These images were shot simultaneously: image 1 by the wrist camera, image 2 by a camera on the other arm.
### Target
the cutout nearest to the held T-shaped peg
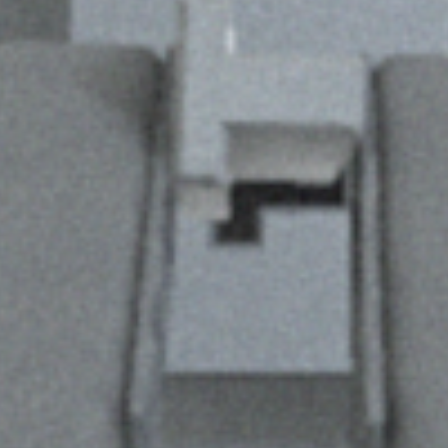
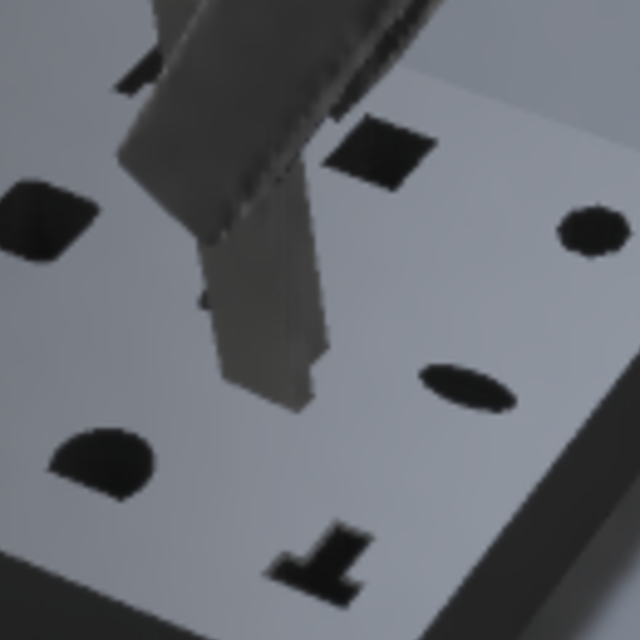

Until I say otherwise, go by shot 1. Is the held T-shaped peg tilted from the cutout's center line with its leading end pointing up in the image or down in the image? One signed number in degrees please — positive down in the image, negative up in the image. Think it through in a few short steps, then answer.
Leading end at x=260, y=149
30 mm back along its center line: x=266, y=113
If it were straight, that would be at x=258, y=91
The difference has a component of 21.9 px down in the image
At about 20.26 px/mm, that's 21.9 / 20.26 = 1.1 mm
Its rear end leans asin(1.1 / 30) = 2° that way, so its leading end points up in the image
So: -2
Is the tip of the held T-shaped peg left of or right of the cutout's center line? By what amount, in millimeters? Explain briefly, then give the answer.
Leading end at x=260, y=149, cutout at x=279, y=177
Gap along the axis ≈ 26.4 mm
Pushed straight in, it lands at x=262, y=185
Its miss has a component of 17.0 px left
Scale that way ≈ 14.43 px/mm
Offset = 17.0 / 14.43 = 1.2 mm
So: Left, 1.2 mm
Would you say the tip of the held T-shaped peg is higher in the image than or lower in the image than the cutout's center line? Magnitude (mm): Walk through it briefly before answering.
Leading end at x=260, y=149, cutout at x=279, y=177
Gap along the axis ≈ 26.4 mm
Pushed straight in, it lands at x=262, y=185
Its miss has a component of 8.4 px down in the image
Scale that way ≈ 14.37 px/mm
Offset = 8.4 / 14.37 = 0.6 mm
So: Lower, 0.6 mm
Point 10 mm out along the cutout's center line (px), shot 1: x=279, y=164
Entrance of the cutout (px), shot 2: x=329, y=560
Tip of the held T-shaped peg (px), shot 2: x=287, y=372
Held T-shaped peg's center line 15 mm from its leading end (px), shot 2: x=267, y=243
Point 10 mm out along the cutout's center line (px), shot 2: x=315, y=489
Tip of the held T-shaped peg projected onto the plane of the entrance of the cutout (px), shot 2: x=328, y=569
